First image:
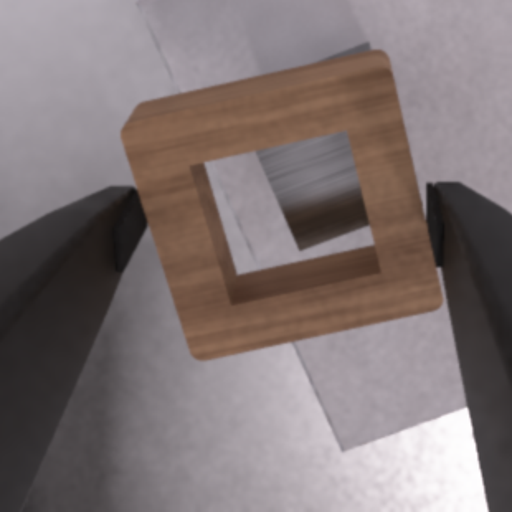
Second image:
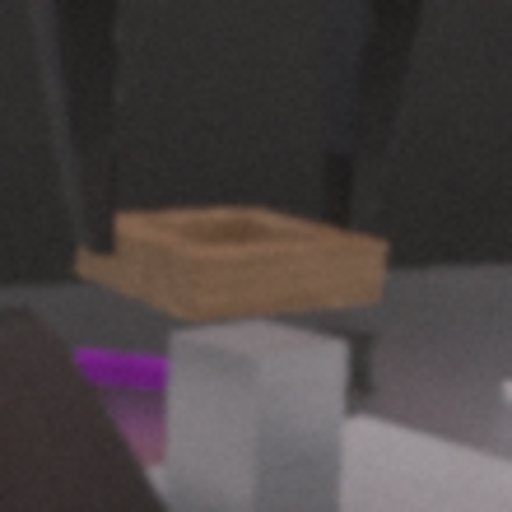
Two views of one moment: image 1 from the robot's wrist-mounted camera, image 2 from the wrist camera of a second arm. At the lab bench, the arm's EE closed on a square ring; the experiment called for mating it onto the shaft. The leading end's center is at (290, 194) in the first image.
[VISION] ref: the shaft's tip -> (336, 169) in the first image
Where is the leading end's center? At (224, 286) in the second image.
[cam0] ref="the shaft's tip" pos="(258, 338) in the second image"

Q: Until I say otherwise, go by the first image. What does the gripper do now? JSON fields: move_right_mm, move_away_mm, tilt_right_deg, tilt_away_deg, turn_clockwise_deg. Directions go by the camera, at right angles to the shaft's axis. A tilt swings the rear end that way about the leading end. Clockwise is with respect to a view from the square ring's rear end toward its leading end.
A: {"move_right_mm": 6.4, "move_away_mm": -1.0, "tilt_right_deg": 0, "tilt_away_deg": -2, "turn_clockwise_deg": -8}
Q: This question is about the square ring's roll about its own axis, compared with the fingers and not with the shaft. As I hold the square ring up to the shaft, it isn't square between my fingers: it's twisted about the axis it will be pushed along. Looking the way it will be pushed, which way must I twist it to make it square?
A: Clockwise
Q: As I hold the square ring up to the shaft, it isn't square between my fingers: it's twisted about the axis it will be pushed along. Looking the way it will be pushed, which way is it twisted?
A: Counterclockwise
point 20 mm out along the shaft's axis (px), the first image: (336, 220)
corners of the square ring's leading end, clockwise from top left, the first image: (130, 104), (386, 46), (438, 277), (201, 329)
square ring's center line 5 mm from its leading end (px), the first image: (288, 208)
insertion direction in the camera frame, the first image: [-0.03, -0.28, 0.96]
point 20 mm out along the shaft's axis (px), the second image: (263, 214)
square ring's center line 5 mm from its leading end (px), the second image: (225, 255)
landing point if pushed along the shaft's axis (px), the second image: (222, 340)
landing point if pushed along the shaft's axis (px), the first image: (292, 173)
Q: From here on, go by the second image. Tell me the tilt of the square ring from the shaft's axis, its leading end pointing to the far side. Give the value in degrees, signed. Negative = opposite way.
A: 2
